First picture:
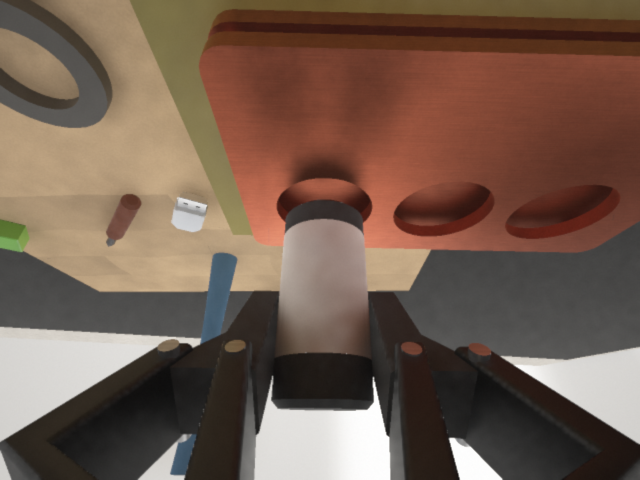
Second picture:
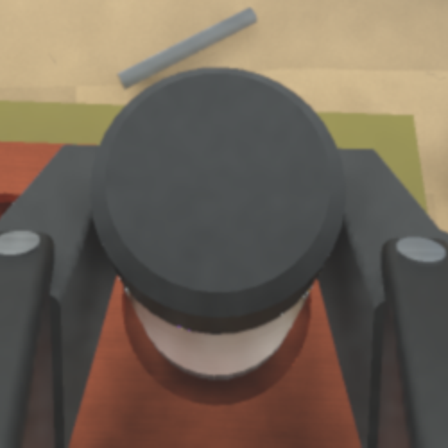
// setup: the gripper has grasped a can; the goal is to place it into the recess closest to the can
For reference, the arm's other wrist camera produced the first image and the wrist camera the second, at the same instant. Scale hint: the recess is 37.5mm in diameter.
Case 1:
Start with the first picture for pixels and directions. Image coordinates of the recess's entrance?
(324, 210)
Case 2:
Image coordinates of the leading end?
(324, 219)
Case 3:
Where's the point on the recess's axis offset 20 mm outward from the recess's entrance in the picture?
(323, 255)
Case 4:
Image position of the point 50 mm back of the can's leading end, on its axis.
(323, 356)
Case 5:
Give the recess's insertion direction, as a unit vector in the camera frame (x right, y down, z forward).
[0.02, -0.87, 0.49]
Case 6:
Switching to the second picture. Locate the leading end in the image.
(216, 292)
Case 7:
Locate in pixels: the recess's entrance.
(216, 295)
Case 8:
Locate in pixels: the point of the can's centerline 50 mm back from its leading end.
(217, 211)
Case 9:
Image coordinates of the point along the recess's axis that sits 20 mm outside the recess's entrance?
(217, 271)
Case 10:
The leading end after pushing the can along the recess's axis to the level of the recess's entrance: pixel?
(216, 298)
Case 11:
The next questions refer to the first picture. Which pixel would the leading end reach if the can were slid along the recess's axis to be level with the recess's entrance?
(324, 209)
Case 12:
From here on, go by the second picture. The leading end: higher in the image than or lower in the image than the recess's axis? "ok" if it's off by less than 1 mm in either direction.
ok
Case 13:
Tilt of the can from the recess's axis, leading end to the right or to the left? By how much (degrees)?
0°
